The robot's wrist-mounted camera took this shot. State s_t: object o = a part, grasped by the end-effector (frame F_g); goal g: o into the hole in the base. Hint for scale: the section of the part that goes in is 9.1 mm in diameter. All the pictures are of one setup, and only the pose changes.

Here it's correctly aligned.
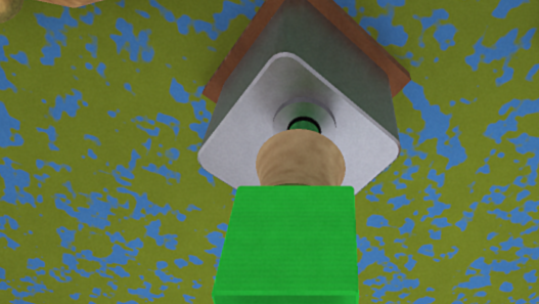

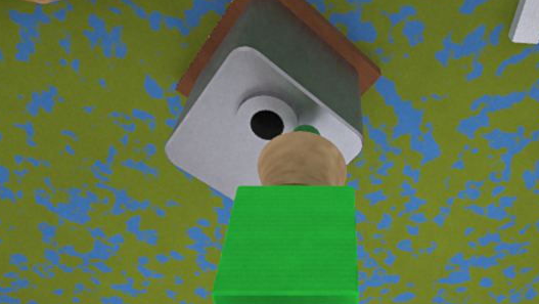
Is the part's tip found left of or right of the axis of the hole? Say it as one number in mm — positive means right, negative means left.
12.0
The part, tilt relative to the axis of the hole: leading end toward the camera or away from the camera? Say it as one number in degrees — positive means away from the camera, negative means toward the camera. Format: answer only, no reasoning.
1
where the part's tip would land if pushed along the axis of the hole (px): (306, 129)

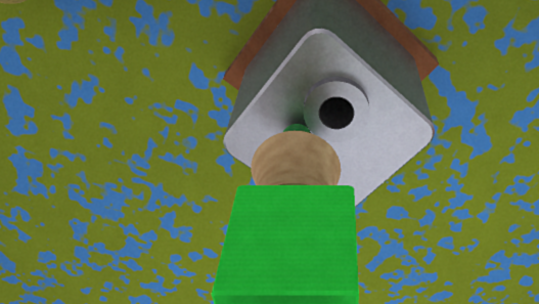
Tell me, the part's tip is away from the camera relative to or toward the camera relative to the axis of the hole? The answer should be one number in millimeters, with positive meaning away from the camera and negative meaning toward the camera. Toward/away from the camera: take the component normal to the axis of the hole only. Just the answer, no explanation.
8.4
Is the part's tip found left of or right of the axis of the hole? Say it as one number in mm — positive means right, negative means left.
-11.1
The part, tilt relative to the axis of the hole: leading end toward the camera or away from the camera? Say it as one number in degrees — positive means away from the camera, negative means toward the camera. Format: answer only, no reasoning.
1
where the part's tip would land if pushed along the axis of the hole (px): (297, 136)

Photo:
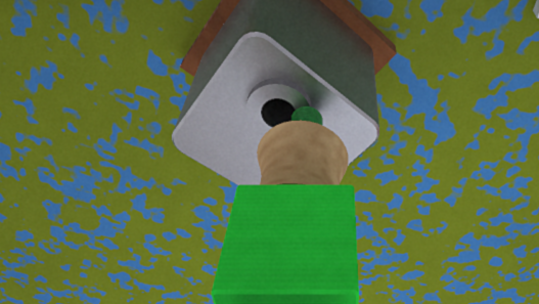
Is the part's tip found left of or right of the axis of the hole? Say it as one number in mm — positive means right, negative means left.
8.3
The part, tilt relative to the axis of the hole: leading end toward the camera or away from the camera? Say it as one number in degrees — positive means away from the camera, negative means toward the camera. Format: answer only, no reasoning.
-1
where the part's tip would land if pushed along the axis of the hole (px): (307, 116)
